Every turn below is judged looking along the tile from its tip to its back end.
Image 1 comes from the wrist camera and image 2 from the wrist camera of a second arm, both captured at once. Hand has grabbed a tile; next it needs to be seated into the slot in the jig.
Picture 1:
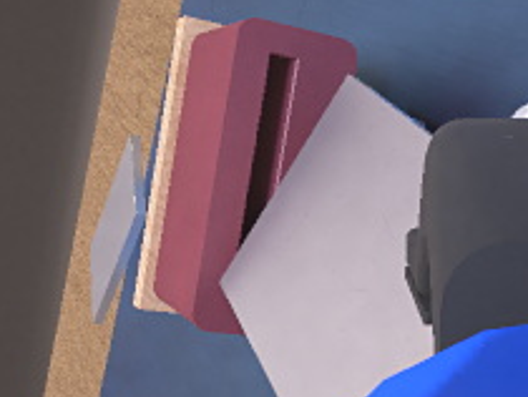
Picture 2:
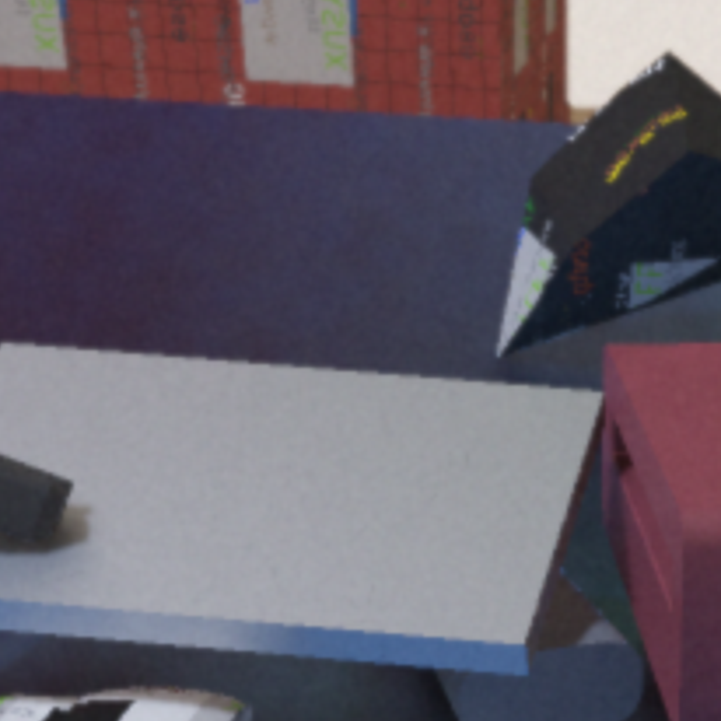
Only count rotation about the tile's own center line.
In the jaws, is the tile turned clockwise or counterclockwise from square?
counterclockwise

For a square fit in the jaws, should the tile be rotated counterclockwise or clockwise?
clockwise
